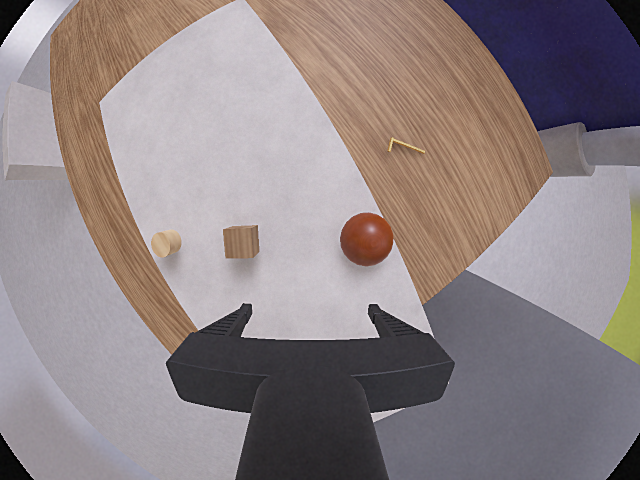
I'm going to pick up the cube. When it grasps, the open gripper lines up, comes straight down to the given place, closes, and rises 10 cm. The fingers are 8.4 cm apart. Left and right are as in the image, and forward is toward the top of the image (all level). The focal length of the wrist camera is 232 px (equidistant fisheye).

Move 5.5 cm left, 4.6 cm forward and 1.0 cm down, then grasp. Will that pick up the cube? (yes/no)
no

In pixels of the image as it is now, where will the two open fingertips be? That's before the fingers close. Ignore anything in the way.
(185, 244) and (291, 245)

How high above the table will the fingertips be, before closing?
3.2 cm
